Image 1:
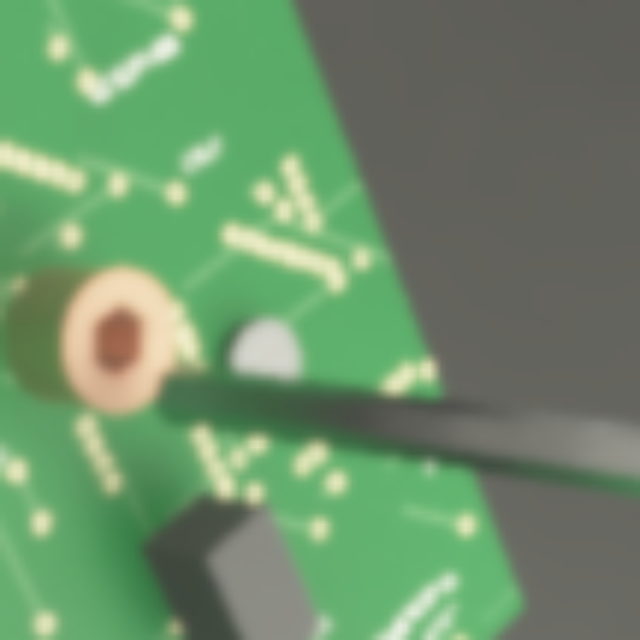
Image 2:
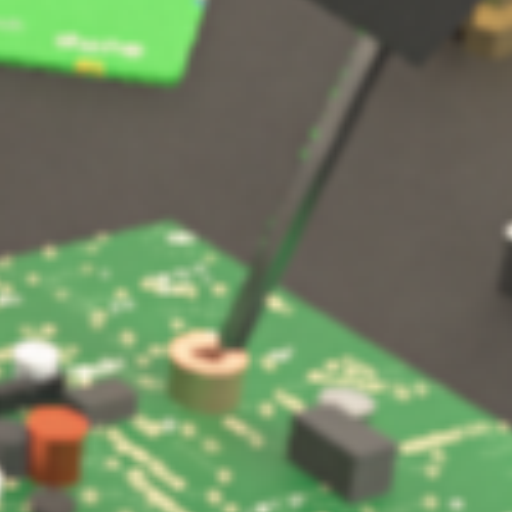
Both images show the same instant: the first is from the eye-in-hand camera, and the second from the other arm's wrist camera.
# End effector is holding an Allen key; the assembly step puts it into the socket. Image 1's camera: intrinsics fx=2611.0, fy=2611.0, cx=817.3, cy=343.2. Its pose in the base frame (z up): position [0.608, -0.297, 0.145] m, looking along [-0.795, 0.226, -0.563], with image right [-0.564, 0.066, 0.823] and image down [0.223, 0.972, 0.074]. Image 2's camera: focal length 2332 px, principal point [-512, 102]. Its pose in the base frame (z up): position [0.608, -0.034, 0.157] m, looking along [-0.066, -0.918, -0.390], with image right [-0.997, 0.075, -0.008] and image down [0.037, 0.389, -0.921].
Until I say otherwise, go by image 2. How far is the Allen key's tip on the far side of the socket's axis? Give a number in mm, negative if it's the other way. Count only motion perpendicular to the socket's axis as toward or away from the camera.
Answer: -2
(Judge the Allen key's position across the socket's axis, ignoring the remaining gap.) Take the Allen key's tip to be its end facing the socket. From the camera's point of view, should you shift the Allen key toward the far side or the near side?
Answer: The far side
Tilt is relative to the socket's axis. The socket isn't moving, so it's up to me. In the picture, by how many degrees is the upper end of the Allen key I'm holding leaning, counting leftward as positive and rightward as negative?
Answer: -16°
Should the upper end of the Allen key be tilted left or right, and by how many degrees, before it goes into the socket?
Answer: Left, 16 degrees
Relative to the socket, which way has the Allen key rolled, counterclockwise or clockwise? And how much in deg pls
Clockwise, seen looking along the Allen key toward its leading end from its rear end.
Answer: 15 degrees clockwise
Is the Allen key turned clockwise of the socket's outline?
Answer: Yes.
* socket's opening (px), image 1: [121, 341]
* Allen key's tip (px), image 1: [168, 392]
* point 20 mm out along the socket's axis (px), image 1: [366, 368]
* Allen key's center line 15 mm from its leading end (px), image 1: [392, 425]
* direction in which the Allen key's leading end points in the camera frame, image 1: [-0.94, -0.12, 0.32]
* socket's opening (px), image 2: [208, 353]
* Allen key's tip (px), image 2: [228, 347]
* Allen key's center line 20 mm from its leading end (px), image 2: [299, 201]
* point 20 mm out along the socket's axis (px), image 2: [228, 197]
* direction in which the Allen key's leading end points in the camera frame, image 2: [-0.25, 0.85, 0.46]
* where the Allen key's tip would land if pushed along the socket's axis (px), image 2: [225, 366]
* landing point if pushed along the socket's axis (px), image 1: [139, 388]
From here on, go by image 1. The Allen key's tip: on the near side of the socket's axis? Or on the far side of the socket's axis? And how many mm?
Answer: 2 mm to the far side
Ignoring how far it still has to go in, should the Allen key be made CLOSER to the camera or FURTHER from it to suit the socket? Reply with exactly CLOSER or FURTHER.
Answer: CLOSER
